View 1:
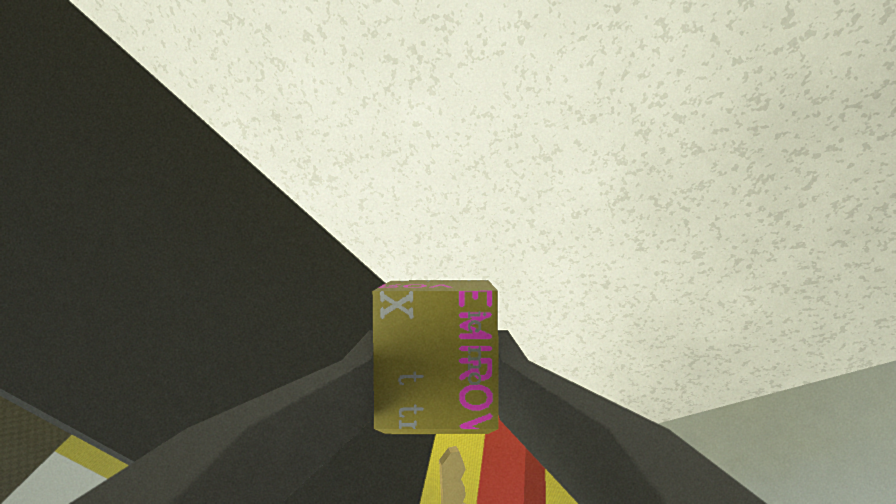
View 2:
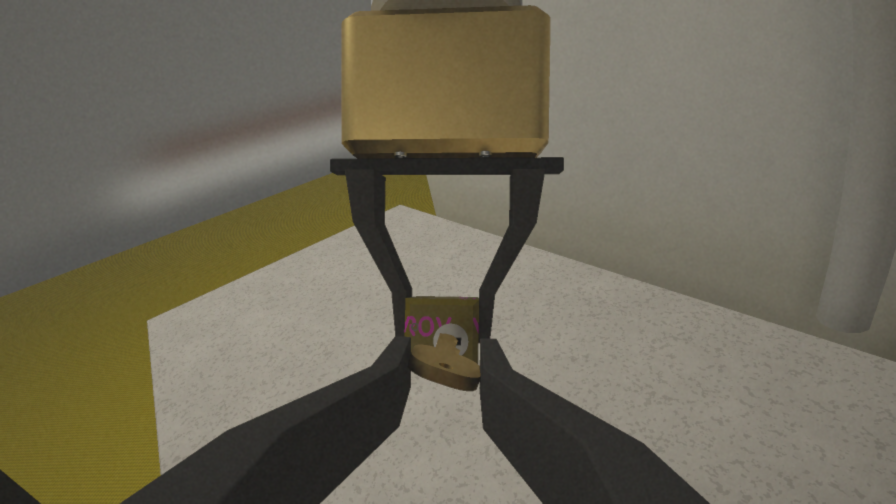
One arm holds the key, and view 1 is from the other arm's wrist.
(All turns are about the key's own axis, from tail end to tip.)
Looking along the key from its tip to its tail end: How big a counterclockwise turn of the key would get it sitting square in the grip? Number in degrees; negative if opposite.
-17
